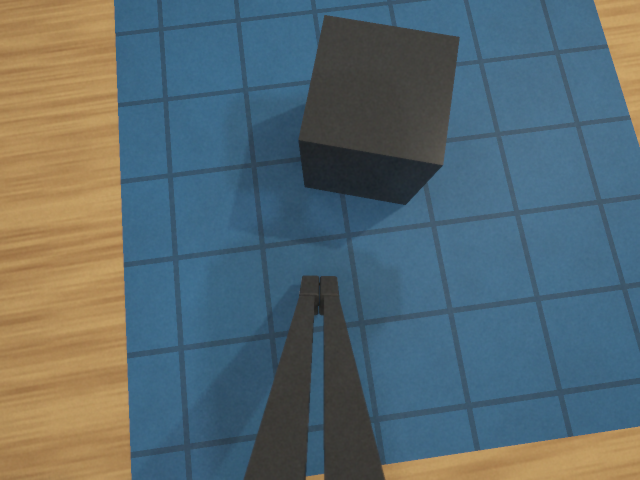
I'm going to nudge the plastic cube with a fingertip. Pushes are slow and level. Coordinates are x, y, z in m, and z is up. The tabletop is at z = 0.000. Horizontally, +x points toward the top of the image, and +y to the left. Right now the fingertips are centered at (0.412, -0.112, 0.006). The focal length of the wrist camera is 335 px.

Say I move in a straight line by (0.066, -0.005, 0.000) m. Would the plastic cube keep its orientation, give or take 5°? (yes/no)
no

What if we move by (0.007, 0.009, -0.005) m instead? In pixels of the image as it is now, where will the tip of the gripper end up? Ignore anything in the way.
(299, 270)
